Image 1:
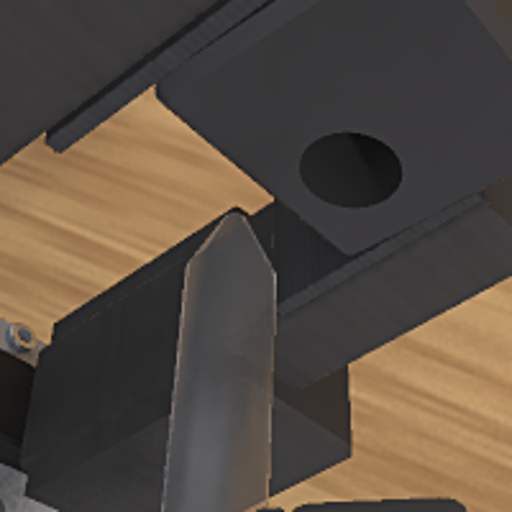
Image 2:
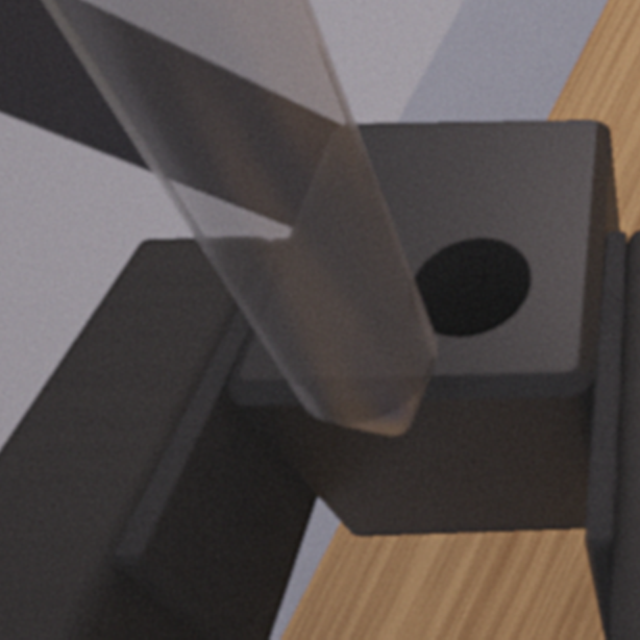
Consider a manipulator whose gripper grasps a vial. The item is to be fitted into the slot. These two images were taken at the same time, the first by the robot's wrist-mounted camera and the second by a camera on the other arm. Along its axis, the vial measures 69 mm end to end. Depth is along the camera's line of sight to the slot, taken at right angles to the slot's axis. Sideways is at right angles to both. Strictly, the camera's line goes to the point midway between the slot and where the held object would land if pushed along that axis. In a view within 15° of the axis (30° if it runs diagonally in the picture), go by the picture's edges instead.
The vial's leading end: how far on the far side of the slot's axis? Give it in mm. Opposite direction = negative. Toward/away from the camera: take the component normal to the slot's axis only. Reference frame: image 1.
7.4

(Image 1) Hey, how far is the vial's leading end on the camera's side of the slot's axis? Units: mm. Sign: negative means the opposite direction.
-7.4

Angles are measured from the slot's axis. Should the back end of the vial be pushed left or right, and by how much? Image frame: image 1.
Left, 2°

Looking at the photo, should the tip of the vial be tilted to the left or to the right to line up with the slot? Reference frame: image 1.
To the right.

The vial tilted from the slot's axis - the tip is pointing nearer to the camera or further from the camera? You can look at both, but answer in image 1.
Further

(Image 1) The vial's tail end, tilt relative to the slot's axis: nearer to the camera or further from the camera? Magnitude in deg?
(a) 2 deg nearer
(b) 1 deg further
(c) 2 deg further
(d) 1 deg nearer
a

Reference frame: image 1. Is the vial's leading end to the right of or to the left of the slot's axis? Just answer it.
Left

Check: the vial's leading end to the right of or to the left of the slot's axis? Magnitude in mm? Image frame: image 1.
Left, 11.4 mm
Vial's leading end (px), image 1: [235, 220]
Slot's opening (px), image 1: [351, 171]
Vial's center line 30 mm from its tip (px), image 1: [218, 461]
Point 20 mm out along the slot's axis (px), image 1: [344, 324]
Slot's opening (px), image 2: [471, 285]
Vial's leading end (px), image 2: [397, 421]
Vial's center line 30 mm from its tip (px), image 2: [245, 115]
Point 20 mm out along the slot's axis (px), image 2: [414, 120]
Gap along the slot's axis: 1.7 mm
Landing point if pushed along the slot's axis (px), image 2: [403, 431]
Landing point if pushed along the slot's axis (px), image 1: [236, 208]

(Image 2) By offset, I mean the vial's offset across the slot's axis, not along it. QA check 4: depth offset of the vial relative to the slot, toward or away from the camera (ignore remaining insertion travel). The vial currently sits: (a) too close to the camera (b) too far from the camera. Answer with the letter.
a

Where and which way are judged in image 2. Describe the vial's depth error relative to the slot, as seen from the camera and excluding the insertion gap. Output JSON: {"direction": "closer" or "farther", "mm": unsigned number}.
{"direction": "closer", "mm": 10.0}
